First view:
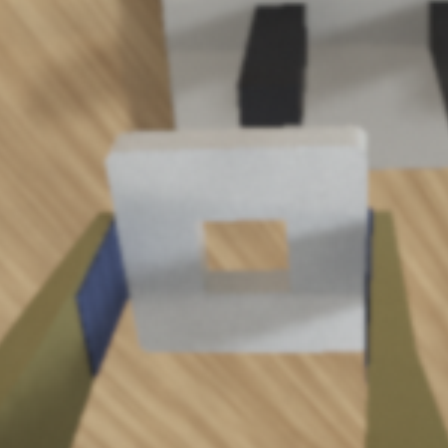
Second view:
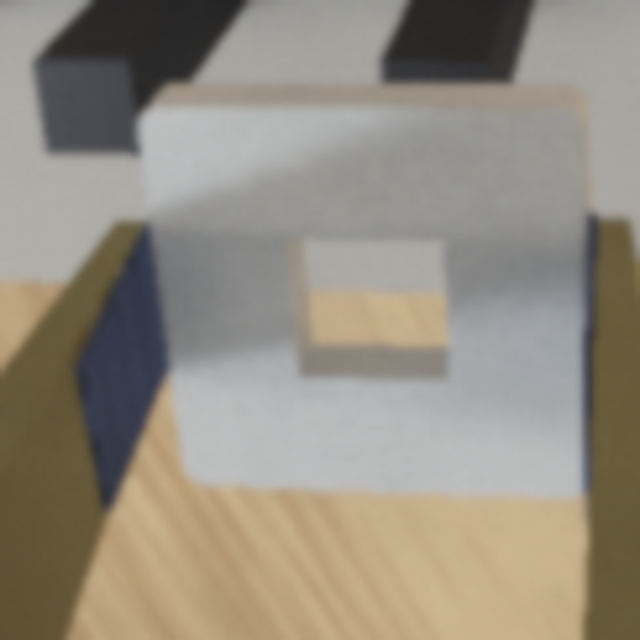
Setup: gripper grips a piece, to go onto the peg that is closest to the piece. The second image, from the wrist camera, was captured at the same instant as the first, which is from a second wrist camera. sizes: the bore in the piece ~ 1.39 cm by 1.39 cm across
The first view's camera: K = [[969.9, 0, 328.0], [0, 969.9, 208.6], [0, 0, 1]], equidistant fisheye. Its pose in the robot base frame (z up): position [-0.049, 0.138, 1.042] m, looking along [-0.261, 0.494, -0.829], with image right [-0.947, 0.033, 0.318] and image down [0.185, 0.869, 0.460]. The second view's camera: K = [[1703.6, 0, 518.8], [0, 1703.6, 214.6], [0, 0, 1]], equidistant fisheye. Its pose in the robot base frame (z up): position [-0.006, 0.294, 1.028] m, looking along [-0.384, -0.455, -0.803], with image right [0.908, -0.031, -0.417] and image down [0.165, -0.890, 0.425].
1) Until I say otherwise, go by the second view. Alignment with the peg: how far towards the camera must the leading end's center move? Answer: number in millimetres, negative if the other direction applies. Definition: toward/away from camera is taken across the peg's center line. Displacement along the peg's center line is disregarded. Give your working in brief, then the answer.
The second view: leading end at (380, 278), peg at (435, 111)
The first view: leading end at (247, 234), peg at (269, 113)
Let g be the gap along the axis, d the offset away from the second view's camera, and s the offset to the right in the second view
s ≈ 0.6 mm
In the second view it looks 16.1 mm out along the axis: 0.43 g + 0.9 d = 16.1
In the first view it looks 19.6 mm out along the axis: 0.41 g - 0.9 d - 0.17 s = 19.6
Solving: g = 42.6 mm, d = -2.5 mm
So: -2.5
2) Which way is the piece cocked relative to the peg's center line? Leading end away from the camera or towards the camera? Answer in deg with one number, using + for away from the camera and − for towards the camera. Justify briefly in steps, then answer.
If it were straight, the piece would be seen about 31° from end-on
It's seen about 29° from end-on
Its back end leans 31 - 29 = 2° towards the camera, so its leading end points away from the camera
So: 2
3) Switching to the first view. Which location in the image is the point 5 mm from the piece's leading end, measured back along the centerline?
(244, 252)
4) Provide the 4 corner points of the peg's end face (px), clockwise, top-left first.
(236, 86), (299, 84), (302, 141), (241, 143)
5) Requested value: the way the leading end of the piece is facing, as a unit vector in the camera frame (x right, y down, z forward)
[0.02, -0.53, 0.85]
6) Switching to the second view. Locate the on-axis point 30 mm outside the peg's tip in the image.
(390, 233)
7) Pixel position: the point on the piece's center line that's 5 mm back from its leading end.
(371, 303)
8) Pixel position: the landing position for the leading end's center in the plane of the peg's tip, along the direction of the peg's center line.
(446, 95)
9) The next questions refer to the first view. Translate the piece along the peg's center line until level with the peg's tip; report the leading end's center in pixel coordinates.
(263, 123)
